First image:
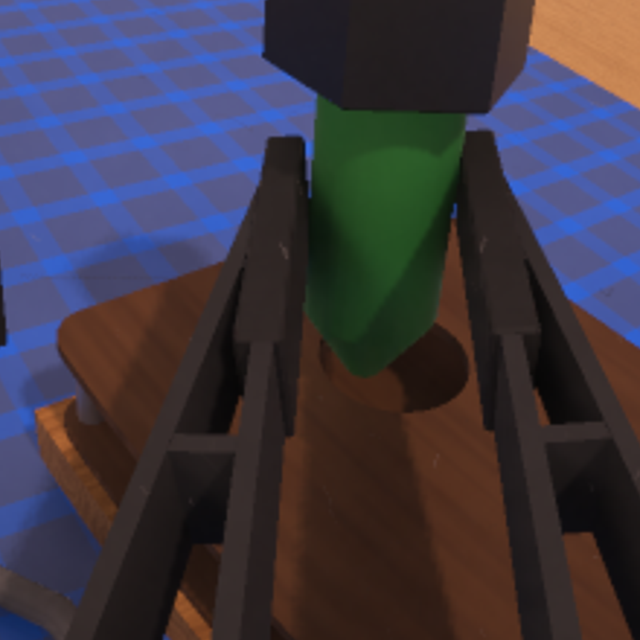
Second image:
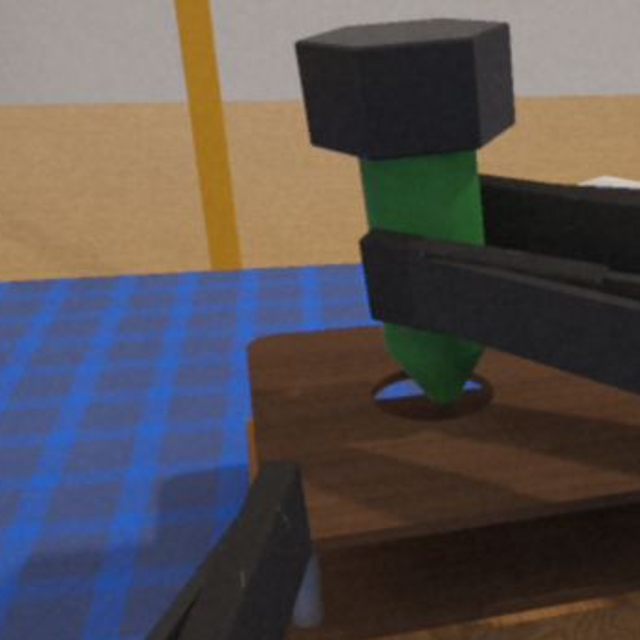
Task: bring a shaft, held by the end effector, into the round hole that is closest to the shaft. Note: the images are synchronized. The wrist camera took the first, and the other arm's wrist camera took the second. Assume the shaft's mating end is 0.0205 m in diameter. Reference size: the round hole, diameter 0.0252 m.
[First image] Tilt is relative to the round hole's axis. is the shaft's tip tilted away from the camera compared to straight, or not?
no

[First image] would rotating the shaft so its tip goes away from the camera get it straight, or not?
yes

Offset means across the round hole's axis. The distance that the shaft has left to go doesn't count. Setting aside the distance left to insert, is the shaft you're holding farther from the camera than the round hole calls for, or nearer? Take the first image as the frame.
Nearer

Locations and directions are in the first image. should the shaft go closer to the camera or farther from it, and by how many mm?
farther from the camera, 6.5 mm

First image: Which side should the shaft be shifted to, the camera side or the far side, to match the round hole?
The far side, 6.5 mm.

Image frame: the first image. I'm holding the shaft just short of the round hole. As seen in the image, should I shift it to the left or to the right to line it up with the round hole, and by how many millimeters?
To the right, 4.7 mm

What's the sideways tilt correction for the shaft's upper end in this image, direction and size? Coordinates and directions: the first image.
Right, 3.3°
